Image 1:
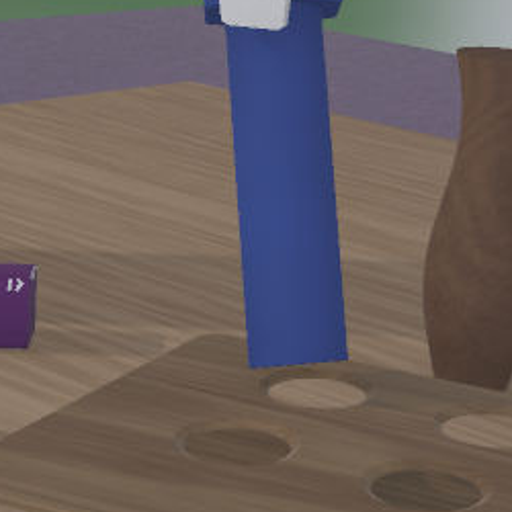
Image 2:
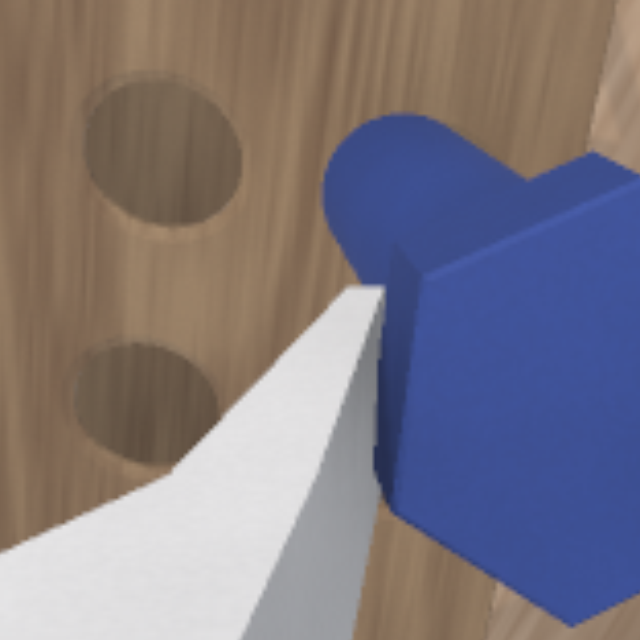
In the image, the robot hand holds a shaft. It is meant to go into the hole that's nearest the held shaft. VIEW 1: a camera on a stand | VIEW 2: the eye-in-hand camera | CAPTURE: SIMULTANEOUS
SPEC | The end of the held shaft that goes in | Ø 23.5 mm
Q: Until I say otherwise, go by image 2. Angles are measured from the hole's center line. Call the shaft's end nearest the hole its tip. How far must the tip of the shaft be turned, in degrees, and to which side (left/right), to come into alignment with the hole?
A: 12 degrees, right

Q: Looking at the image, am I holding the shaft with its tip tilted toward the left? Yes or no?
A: Yes

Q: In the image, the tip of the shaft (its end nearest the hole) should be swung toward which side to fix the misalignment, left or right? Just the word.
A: right

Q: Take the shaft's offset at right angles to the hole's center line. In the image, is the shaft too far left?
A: Yes

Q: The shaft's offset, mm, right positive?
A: -3.4 mm

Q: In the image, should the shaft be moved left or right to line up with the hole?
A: Right

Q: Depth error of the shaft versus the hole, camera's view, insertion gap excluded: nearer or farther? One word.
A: nearer

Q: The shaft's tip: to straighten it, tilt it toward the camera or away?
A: Toward, by 17°.

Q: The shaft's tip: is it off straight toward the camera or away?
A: Away, by 17°.

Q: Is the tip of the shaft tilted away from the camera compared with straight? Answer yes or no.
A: yes
